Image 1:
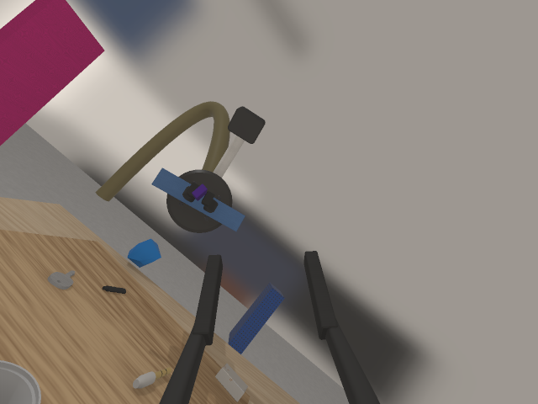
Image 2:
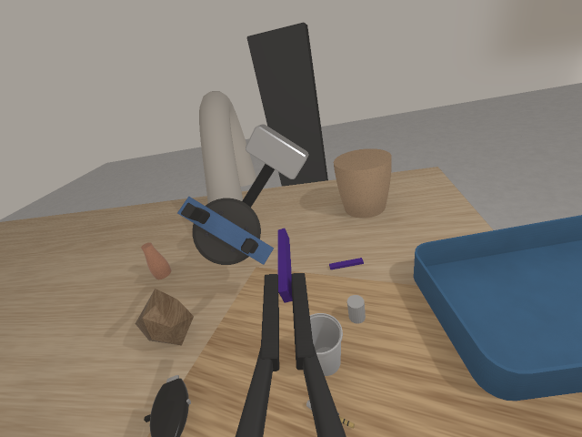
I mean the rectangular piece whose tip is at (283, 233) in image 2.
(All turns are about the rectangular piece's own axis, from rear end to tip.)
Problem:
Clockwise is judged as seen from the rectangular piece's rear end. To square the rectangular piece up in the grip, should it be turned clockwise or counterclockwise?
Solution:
clockwise
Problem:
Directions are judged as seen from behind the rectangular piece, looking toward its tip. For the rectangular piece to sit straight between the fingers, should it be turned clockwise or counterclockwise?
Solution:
clockwise
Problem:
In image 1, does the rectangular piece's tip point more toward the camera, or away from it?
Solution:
toward
